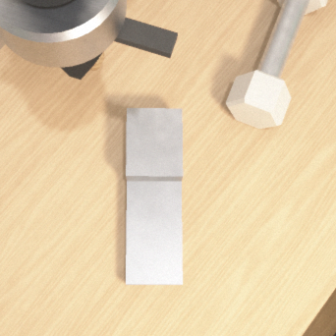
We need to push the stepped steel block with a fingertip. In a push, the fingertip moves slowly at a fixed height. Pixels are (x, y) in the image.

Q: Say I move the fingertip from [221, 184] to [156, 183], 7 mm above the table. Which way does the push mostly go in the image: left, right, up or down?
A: left

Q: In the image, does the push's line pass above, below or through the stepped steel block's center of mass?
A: Through it

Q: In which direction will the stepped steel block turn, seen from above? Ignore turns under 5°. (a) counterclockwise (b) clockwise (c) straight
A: c
